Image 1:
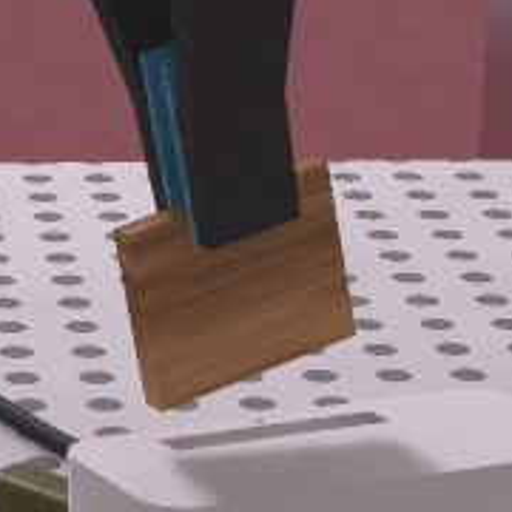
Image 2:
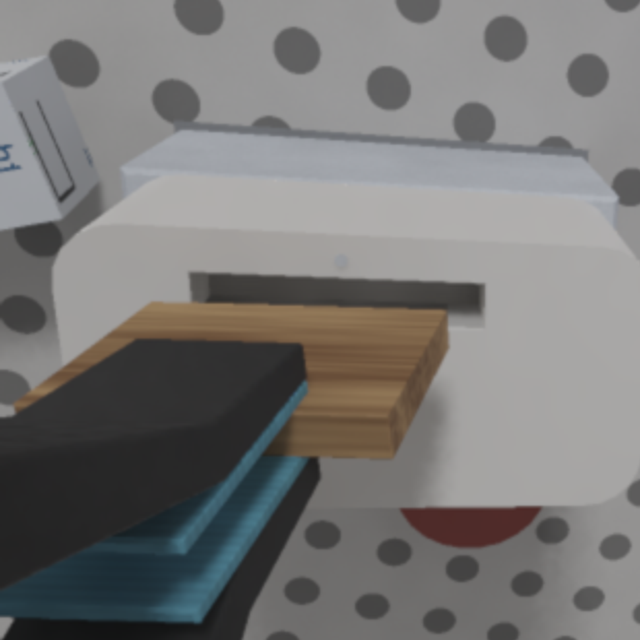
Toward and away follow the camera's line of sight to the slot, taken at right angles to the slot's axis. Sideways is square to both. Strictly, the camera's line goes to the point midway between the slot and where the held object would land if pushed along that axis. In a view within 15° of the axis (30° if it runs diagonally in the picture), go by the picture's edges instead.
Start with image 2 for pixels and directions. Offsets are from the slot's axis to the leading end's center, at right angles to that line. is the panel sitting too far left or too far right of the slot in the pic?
too far left
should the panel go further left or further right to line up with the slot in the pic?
further right
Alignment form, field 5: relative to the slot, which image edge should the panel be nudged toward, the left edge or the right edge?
Right edge
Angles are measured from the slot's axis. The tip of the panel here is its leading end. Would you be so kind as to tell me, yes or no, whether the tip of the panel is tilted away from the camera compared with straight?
No
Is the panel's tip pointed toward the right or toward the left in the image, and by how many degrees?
Toward the right, 10°
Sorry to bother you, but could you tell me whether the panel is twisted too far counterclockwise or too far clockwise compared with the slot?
Counterclockwise
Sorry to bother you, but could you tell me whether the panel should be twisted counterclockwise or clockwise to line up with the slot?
Clockwise
